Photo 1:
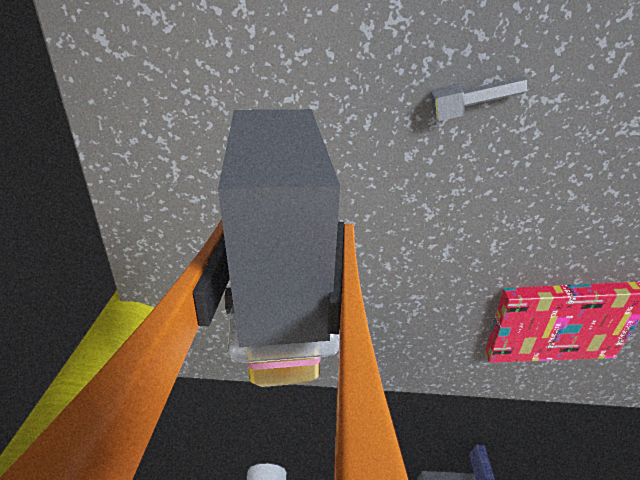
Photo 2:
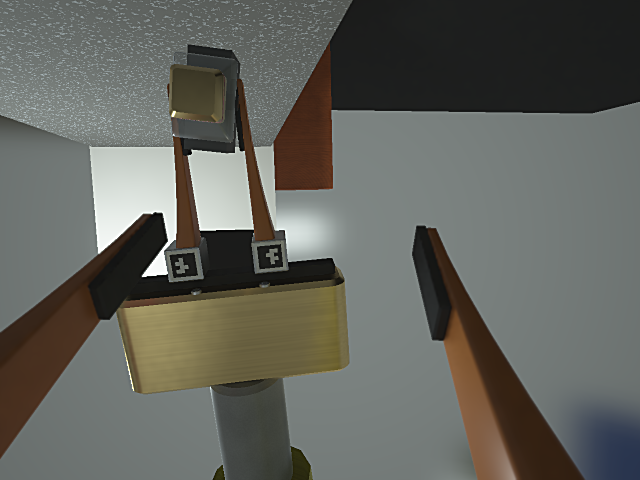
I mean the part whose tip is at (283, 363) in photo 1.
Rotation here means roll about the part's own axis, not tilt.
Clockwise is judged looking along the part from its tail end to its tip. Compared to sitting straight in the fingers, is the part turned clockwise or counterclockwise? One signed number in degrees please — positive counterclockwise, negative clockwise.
11
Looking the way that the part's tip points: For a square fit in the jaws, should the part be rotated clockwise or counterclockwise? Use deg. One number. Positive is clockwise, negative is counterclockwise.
11
